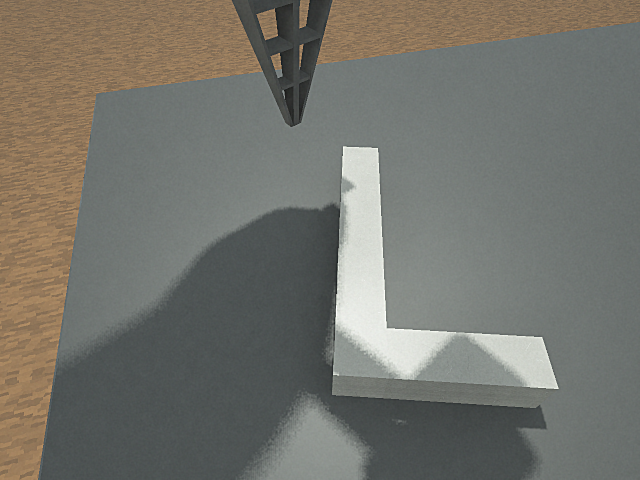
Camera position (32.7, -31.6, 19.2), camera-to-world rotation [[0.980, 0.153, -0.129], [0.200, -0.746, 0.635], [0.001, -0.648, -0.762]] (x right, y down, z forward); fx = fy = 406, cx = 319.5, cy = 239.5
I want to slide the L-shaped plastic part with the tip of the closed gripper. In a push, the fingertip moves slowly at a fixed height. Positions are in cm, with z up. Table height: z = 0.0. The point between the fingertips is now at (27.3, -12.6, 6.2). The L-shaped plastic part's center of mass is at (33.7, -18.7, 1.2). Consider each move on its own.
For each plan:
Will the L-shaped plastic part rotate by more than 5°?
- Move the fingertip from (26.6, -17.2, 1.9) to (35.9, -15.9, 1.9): Yes
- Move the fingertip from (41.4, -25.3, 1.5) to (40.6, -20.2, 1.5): Yes
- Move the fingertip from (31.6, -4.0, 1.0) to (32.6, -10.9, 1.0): No
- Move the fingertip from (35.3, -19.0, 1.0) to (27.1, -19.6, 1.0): Yes
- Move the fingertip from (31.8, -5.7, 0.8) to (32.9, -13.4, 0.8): No
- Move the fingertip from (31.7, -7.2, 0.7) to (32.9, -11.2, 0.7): No
